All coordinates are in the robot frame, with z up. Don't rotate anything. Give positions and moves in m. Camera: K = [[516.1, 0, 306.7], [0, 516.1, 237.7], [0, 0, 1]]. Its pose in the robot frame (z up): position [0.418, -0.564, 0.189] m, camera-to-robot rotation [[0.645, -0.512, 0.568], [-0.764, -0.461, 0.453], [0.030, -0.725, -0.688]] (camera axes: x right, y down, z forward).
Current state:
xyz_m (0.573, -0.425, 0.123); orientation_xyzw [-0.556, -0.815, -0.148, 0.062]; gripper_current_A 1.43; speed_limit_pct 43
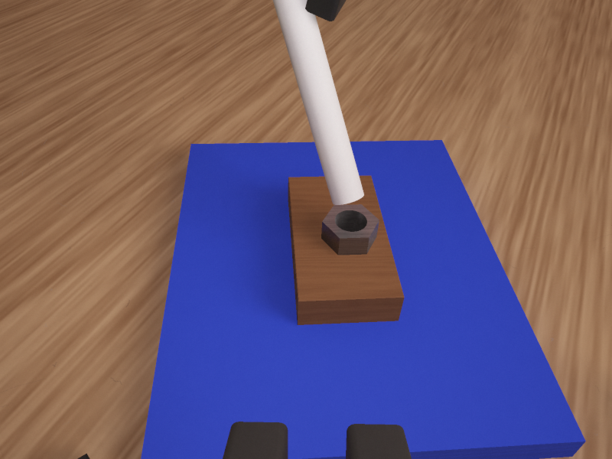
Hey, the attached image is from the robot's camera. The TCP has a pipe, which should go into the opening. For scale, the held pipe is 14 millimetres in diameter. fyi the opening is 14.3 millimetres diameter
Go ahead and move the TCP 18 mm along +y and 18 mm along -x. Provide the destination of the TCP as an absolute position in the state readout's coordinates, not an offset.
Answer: (0.555, -0.407, 0.123)

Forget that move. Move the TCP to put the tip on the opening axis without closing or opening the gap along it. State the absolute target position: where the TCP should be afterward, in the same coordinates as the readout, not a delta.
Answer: (0.573, -0.428, 0.123)
